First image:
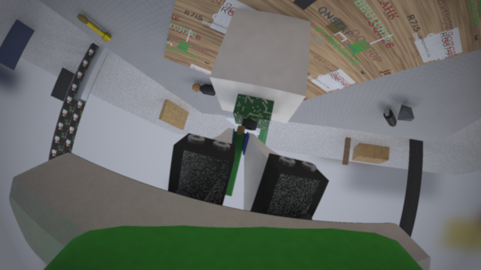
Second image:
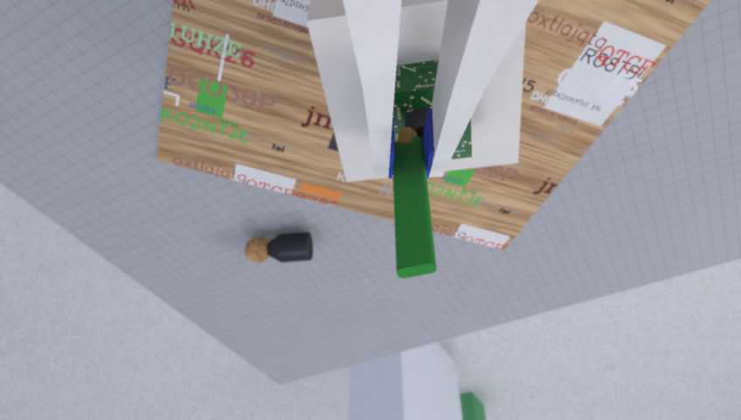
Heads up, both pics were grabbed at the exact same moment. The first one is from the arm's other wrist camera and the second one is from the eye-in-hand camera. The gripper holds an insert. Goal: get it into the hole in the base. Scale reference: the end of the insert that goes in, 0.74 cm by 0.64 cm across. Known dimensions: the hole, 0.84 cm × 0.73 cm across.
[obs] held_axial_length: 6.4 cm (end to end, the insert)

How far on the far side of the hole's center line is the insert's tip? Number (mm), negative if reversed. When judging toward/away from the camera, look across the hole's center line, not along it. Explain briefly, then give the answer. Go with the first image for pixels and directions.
The first image: leading end at [241, 126], hole at [248, 128]
The second image: leading end at [406, 134], hole at [424, 134]
Let g be the gap along the axis, d the offset away from the first image's camera, and s the offset to the right in the first image
s ≈ -6.6 mm
In the first image it looks -0.1 mm out along the axis: 0.97 g + 0.24 d = -0.1
In the second image it looks -0.8 mm out along the axis: 0.61 g + 0.79 d + 0.06 s = -0.8
Solving: g = 0.0 mm, d = -0.5 mm
=> -0.5
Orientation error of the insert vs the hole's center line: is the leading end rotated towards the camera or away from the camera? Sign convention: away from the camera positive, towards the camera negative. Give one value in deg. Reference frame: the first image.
0
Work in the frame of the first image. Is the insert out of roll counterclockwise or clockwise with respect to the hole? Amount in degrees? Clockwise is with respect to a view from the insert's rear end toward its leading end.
Counterclockwise, 9 degrees
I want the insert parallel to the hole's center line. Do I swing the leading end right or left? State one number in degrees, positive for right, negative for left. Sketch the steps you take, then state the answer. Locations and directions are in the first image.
Leading end at [241, 126]
50 mm back along its center line: [229, 179]
If it were straight, that would be at [229, 179]
The difference has a component of 0.0 px right
At about 1.12 px/mm, that's 0.0 / 1.12 = 0.0 mm
Its rear end leans asin(0.0 / 50) = 0° that way
=> 0
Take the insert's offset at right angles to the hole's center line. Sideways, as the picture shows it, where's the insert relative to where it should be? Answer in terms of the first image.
Too far left
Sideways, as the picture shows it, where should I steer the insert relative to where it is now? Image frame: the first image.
Further right
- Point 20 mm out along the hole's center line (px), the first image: [243, 148]
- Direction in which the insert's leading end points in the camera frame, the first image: [0.23, -0.95, 0.20]
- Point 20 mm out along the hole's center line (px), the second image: [428, 169]
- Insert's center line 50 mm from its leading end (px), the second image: [413, 234]
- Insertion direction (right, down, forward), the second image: [0.00, -0.71, 0.71]
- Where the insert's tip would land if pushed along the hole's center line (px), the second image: [406, 133]
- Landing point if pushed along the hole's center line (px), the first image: [241, 126]
